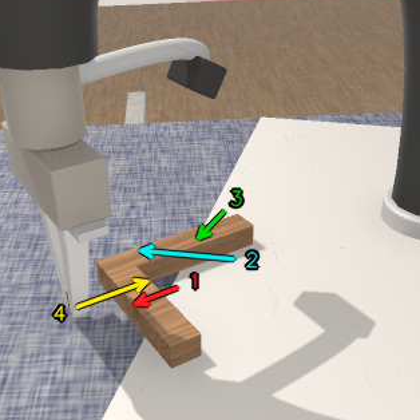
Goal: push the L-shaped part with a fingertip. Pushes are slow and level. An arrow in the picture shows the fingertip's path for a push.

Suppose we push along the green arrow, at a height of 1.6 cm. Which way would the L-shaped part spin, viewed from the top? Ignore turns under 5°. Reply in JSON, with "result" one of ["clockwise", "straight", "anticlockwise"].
{"result": "clockwise"}
